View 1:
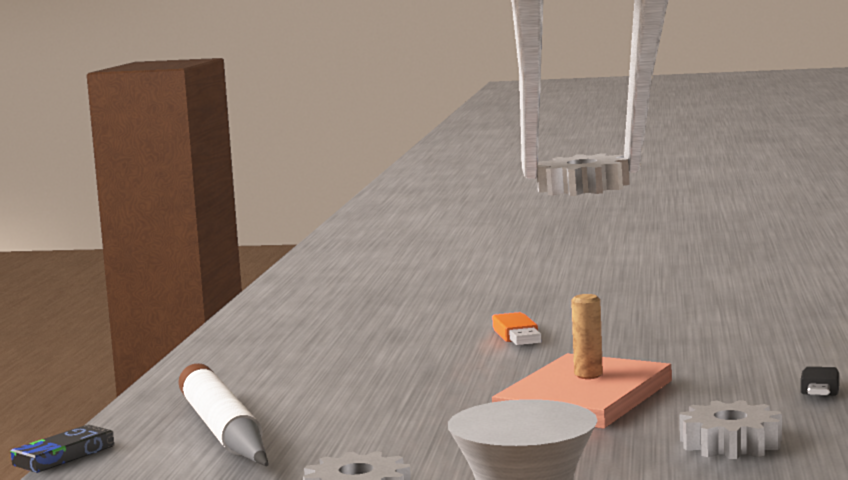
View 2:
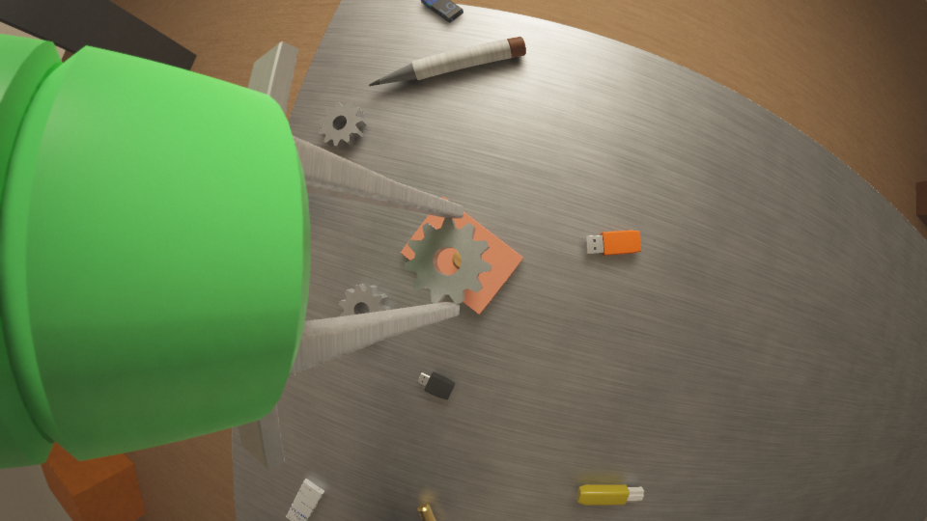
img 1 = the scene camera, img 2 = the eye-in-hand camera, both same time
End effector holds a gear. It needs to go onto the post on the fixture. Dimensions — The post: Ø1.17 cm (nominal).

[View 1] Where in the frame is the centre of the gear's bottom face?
(583, 187)

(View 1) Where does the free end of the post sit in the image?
(585, 296)

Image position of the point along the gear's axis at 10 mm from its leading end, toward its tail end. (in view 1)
(581, 162)

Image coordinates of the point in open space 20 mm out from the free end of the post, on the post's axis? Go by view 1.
(584, 247)

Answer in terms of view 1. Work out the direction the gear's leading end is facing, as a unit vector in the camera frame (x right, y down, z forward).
[0.09, 0.98, 0.20]

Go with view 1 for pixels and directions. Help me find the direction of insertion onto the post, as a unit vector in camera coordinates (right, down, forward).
[0.05, 0.98, 0.18]

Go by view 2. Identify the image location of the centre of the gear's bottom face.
(450, 261)

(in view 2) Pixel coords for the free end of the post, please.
(462, 259)

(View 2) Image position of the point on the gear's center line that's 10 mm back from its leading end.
(447, 260)

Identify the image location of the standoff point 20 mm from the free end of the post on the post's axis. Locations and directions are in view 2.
(458, 260)

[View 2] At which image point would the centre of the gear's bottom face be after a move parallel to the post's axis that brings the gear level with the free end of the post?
(460, 260)

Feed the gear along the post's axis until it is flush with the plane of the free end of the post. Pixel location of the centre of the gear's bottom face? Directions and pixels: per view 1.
(587, 296)

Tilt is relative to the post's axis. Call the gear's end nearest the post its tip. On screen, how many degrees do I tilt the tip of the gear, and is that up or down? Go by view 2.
2.2°, up

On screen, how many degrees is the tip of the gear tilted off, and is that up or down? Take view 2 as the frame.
2.2°, down

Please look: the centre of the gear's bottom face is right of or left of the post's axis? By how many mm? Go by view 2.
left, 0.7 mm
